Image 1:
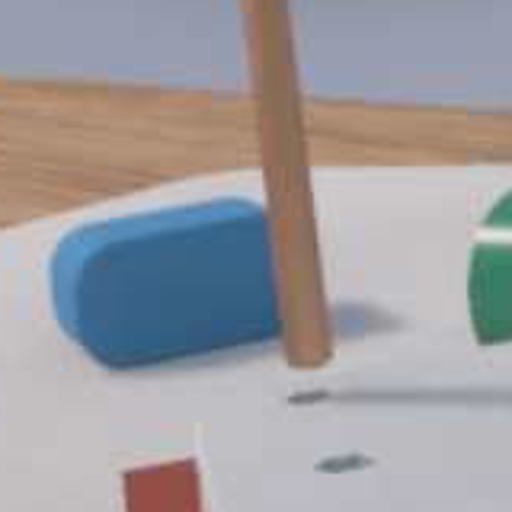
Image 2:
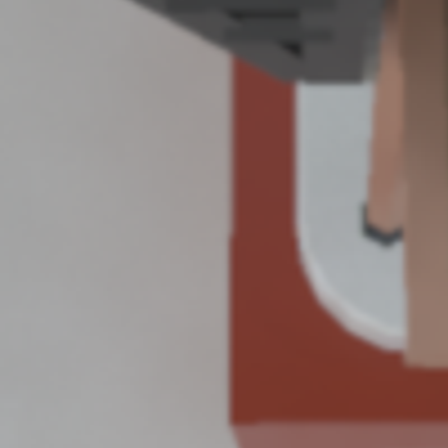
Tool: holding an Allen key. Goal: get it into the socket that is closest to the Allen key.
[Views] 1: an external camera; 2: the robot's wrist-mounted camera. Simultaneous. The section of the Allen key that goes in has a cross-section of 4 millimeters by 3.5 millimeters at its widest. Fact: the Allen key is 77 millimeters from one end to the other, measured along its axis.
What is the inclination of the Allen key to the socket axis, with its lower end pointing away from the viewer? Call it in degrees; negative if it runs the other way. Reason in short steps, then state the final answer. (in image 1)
If it were straight, the Allen key would be seen about 78° from end-on
It's seen about 78° from end-on
Its tail end leans 78 - 78 = 0°
So: 0
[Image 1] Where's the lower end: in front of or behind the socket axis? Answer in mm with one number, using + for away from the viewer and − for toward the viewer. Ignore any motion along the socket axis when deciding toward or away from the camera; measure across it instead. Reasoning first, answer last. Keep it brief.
Image 1: lower end at (310, 364), socket at (314, 396)
Image 2: lower end at (387, 210), socket at (386, 218)
Let g be the gap along the axis, d the offset away from image 1's camera, and s the offset to the right in image 1
s ≈ 0.0 mm
In image 1 it looks 2.6 mm out along the axis: 0.97 g + 0.22 d = 2.6
In image 2 it looks 0.0 mm across the axis (right is positive): -1.0 d - 0.05 s = 0.0
Solving: g = 2.7 mm, d = 0.0 mm
So: 0.0
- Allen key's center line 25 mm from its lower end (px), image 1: (273, 69)
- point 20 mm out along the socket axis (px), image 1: (285, 159)
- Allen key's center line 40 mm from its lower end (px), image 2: (405, 46)
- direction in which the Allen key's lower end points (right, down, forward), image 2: [-0.02, 0.24, 0.97]
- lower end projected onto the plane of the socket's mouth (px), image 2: (386, 218)
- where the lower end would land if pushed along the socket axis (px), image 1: (314, 396)
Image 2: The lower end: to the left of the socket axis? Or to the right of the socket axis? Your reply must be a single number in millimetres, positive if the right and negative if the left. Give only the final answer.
0.0
